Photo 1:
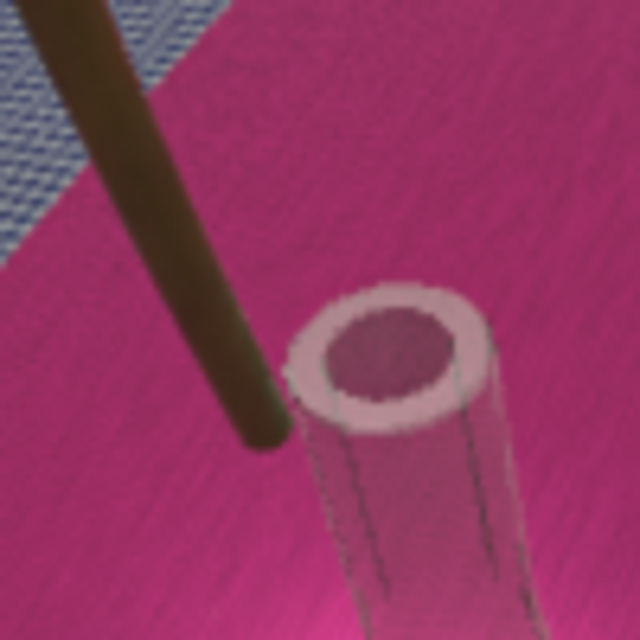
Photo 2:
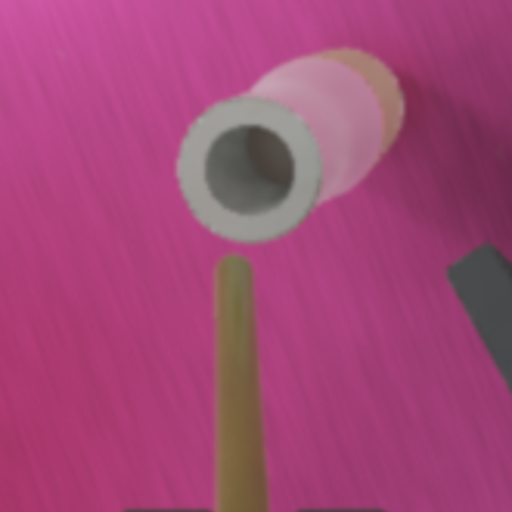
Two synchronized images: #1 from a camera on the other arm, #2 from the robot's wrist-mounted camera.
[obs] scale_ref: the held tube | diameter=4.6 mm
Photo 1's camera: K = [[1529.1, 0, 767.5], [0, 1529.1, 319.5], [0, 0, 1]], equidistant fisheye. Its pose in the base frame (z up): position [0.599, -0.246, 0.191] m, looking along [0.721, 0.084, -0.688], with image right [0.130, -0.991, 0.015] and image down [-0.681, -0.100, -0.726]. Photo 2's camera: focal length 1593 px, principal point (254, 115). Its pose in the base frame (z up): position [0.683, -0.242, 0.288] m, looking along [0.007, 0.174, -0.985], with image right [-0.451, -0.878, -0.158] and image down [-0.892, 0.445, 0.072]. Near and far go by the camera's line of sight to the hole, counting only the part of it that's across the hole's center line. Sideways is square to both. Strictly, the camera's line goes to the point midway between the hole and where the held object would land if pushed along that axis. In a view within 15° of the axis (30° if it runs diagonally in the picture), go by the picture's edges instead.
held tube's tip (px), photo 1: (264, 426)
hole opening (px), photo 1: (388, 352)
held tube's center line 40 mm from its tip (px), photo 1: (101, 93)
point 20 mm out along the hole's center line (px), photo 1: (346, 151)
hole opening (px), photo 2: (249, 170)
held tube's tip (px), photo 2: (234, 272)
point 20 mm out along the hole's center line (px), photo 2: (218, 190)
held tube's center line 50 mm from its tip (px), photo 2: (242, 489)
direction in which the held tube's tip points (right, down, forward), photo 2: [-0.03, -0.28, 0.96]
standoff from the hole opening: 0.7 mm
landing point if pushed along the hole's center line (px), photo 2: (235, 271)
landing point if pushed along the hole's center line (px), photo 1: (266, 432)
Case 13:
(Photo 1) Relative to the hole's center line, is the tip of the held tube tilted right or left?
right
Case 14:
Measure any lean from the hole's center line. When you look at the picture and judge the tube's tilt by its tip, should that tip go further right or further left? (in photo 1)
The tip should go further left.
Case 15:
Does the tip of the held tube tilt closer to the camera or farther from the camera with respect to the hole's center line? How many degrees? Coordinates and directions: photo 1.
farther, 15°
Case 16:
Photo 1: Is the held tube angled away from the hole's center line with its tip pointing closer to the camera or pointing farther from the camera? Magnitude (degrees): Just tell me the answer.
farther, 15°
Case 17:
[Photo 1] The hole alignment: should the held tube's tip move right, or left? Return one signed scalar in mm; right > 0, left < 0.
10.9
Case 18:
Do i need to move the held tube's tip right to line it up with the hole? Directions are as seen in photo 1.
yes
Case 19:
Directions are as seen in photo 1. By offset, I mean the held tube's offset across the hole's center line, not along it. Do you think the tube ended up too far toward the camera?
Yes
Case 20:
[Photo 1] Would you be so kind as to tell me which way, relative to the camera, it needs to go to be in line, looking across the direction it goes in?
Away from the camera
